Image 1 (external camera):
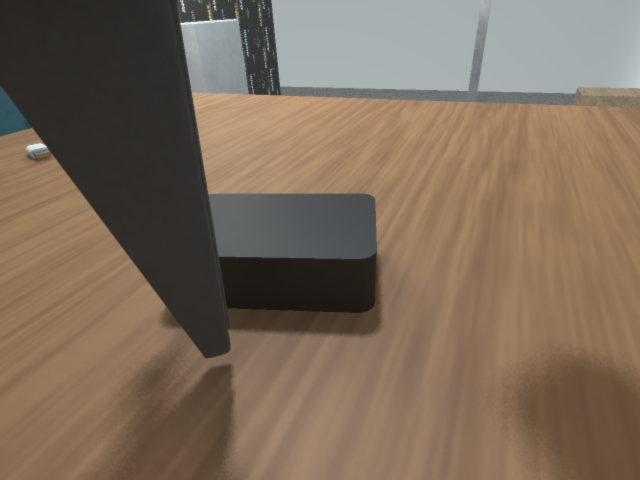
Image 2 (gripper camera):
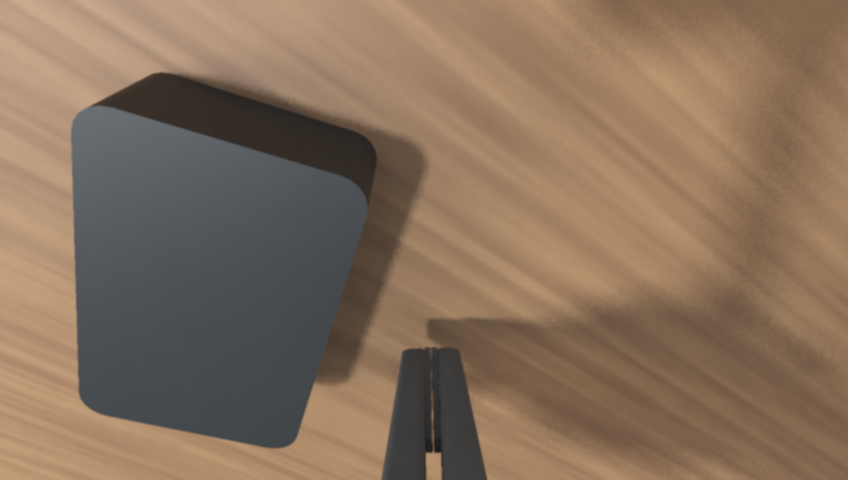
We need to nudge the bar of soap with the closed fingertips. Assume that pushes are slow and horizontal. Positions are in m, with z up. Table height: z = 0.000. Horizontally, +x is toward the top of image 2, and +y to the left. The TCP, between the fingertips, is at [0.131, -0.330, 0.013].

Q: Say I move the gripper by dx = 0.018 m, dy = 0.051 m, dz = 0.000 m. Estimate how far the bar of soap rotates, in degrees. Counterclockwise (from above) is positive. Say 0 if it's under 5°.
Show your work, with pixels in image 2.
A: The push goes from [431, 354] to [240, 305].
In image 2, it goes mostly left.
The center of mass is at [224, 281].
The push's line passes below the center of mass.
Pushing left, below the center of mass, turns it clockwise.
Answer: -16

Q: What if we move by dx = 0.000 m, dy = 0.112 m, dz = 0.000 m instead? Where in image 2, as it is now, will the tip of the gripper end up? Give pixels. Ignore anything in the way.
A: [34, 356]

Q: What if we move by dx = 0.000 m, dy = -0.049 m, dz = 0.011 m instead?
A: [614, 383]

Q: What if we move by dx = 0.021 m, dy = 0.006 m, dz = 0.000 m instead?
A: [409, 297]
